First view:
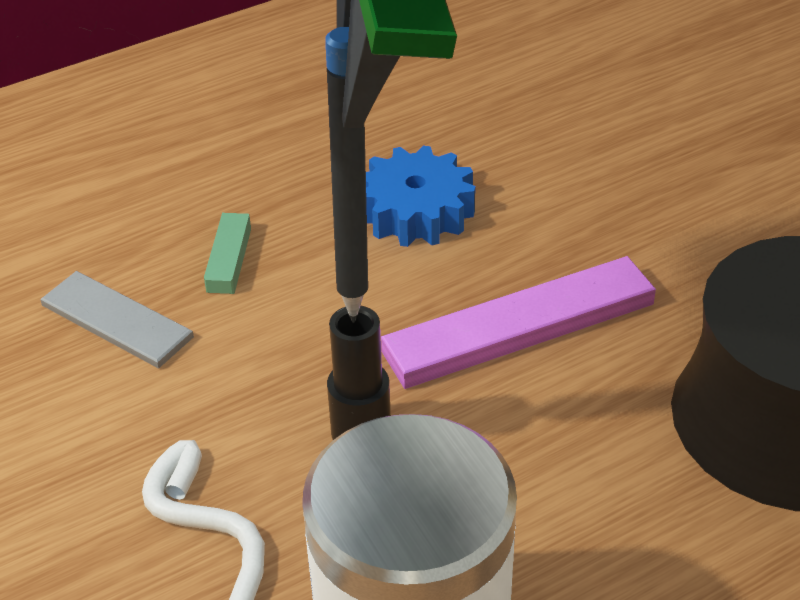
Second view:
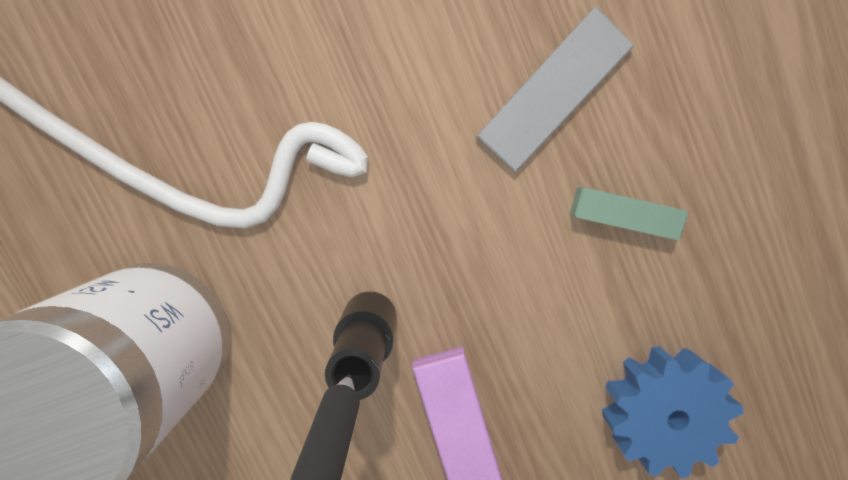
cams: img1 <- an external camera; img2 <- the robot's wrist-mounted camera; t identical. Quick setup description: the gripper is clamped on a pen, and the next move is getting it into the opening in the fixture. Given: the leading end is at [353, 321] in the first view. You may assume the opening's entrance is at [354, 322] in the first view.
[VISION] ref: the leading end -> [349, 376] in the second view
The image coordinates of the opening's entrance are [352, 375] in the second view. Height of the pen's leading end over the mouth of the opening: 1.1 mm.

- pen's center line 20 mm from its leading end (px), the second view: [335, 418]
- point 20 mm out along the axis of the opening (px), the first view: [351, 269]
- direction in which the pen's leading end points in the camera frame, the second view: [0.02, -0.19, 0.98]
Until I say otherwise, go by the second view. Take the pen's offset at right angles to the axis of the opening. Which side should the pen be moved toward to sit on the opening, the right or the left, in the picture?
right
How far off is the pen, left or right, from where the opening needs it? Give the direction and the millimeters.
0.6 mm left
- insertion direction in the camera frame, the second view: [0.01, -0.17, 0.98]
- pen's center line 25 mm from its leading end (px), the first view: [351, 253]
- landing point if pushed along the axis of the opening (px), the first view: [353, 324]
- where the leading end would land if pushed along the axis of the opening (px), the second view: [349, 374]
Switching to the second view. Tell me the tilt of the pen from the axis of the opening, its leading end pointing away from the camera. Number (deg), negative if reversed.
-1
